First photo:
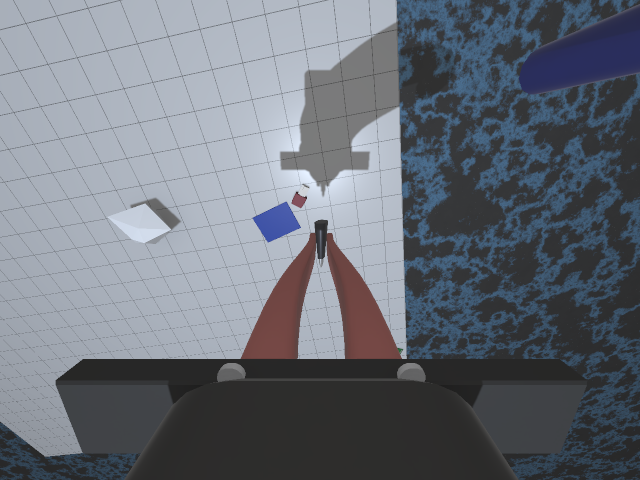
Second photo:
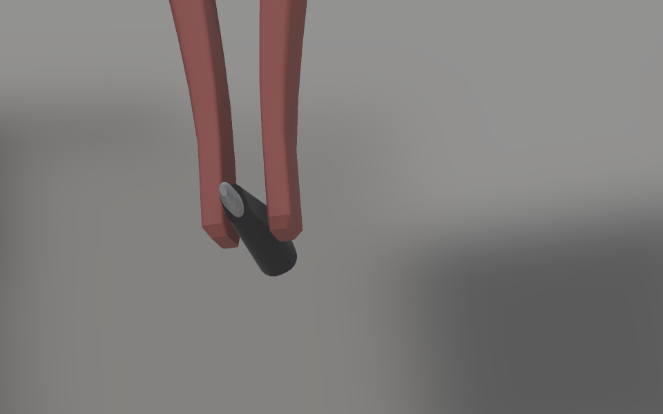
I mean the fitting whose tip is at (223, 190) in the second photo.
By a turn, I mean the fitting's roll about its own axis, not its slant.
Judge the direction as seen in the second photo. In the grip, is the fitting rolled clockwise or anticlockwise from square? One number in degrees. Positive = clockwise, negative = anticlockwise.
-18.2
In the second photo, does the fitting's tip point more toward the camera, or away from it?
toward
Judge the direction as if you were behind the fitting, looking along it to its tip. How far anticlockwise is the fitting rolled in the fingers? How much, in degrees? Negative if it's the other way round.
-18.2
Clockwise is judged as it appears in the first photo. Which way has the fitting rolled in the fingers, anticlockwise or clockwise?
clockwise
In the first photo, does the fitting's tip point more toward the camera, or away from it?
away
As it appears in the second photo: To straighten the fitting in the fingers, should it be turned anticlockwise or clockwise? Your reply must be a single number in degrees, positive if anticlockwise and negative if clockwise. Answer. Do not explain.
-18.2
